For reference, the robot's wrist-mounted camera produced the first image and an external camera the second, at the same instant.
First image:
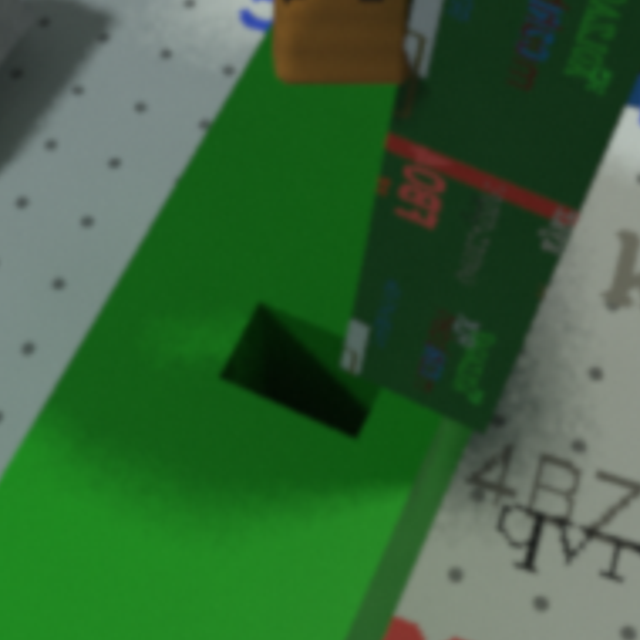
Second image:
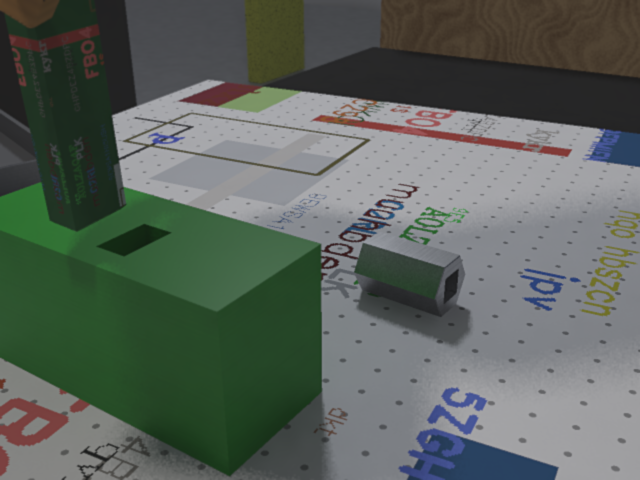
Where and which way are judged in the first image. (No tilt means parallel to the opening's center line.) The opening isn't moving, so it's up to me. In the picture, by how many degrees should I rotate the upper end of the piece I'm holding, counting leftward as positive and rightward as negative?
4°
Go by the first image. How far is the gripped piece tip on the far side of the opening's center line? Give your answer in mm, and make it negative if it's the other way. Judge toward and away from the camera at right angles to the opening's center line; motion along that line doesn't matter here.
-4.3
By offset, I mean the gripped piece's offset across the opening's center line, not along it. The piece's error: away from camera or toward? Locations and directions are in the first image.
Toward the camera.
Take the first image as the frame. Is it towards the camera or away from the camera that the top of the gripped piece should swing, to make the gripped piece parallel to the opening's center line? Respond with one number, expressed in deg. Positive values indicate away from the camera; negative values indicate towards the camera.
-1
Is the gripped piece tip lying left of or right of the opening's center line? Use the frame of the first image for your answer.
right
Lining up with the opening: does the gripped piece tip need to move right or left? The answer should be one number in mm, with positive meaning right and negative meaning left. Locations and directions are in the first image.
-13.1
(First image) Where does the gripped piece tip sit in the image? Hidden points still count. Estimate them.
(427, 367)
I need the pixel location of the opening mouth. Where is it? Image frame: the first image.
(306, 368)
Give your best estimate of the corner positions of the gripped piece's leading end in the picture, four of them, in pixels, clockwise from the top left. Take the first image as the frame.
(380, 311), (502, 367), (477, 426), (352, 368)
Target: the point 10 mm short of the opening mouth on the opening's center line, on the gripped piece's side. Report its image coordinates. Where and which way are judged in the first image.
(305, 330)
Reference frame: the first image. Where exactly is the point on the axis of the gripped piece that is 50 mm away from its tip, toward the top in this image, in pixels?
(514, 93)
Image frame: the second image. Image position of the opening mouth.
(134, 239)
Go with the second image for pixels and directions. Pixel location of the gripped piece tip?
(89, 216)
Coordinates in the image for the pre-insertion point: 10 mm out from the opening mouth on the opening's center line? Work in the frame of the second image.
(130, 204)
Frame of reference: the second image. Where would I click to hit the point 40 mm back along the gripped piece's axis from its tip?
(59, 53)
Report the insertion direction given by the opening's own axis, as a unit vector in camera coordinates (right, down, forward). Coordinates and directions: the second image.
[0.01, 0.90, 0.43]
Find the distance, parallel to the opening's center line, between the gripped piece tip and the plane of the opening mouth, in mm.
12.0 mm
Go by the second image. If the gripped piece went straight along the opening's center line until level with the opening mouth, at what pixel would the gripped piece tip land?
(96, 259)
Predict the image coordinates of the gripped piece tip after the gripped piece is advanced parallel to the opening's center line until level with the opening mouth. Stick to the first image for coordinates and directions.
(422, 411)
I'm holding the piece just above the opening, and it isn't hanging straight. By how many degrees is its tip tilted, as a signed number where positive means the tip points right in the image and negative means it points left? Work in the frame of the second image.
2°
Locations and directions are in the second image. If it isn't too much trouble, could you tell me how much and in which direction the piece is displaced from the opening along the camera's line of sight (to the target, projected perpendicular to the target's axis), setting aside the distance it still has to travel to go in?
9.2 mm toward the camera
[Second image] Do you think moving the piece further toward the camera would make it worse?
Yes
